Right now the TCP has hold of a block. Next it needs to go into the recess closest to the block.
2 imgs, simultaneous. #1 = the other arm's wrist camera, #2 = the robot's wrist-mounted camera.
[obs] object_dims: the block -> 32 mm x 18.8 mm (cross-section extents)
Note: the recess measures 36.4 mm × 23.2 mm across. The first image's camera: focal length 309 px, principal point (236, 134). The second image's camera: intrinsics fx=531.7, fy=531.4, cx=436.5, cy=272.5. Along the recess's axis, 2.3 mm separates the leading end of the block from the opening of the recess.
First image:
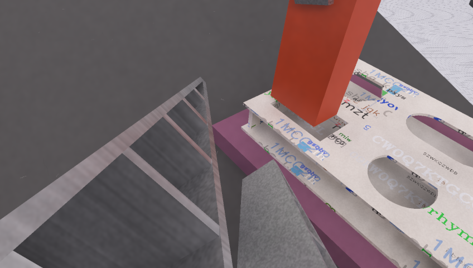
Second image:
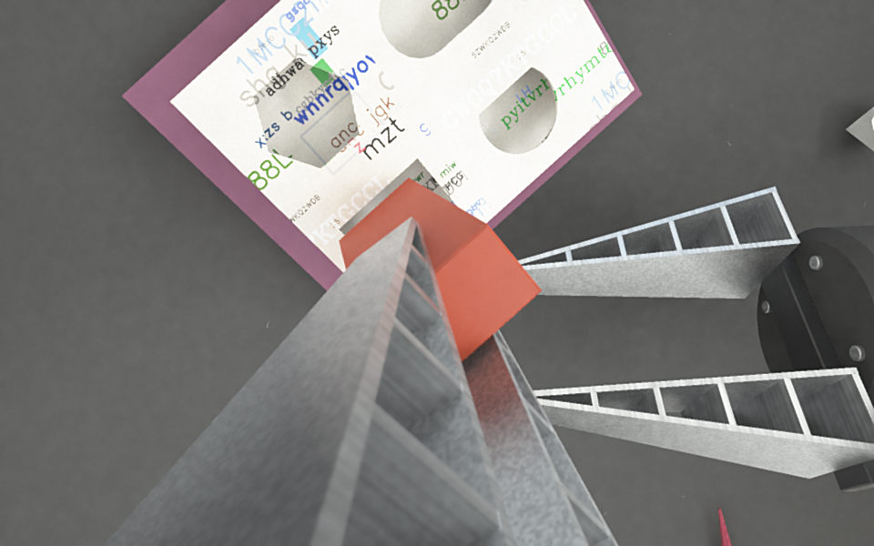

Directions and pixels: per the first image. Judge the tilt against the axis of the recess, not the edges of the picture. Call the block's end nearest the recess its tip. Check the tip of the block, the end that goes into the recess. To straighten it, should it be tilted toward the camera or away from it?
Away from it
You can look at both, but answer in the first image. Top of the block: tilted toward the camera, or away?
Away
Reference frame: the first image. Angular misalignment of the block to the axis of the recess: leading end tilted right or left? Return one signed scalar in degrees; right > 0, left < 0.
-1
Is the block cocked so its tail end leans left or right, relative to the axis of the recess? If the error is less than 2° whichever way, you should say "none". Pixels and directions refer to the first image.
none
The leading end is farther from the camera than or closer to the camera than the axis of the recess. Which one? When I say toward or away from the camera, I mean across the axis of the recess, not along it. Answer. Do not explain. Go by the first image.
Farther
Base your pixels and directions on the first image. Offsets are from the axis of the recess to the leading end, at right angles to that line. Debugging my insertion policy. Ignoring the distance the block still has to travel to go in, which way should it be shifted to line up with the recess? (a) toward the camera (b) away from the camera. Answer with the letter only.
a
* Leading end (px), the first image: (302, 105)
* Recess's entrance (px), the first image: (308, 113)
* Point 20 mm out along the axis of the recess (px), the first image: (316, 82)
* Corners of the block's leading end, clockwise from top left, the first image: (271, 96), (293, 87), (335, 115), (313, 126)
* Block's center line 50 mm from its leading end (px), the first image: (328, 14)
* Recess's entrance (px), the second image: (400, 218)
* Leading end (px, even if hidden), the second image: (391, 228)
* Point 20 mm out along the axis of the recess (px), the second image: (412, 231)
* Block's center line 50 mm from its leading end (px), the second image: (419, 266)
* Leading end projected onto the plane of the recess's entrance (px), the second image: (390, 227)
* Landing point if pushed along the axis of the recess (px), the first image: (301, 108)
